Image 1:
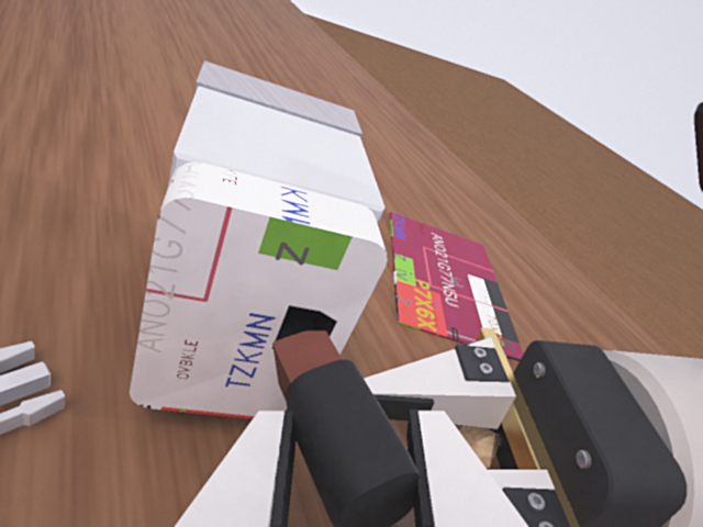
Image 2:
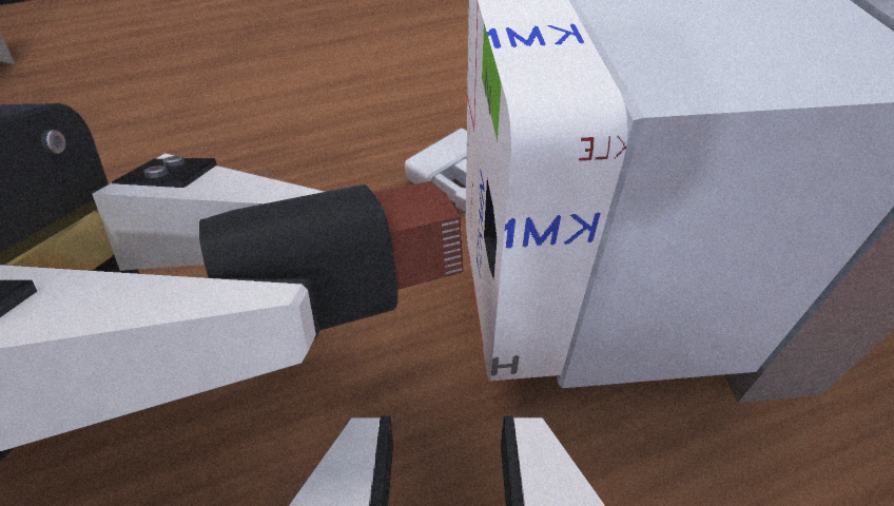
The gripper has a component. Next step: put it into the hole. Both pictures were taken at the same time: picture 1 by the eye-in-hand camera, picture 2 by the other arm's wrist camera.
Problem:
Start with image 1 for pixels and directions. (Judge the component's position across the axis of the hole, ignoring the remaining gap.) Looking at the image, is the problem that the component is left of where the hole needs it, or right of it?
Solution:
It's left of it.

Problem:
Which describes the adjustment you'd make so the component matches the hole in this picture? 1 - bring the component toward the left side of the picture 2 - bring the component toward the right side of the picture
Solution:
2

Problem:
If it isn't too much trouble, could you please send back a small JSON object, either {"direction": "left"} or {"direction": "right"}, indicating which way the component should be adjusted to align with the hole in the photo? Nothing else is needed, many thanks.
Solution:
{"direction": "right"}

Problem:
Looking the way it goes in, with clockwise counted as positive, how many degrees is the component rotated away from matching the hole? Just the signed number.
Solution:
-21

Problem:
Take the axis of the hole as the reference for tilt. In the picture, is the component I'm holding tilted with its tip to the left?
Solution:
Yes

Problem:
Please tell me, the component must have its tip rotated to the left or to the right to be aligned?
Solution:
To the right.

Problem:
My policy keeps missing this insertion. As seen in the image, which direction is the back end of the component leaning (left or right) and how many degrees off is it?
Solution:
Right, 18 degrees
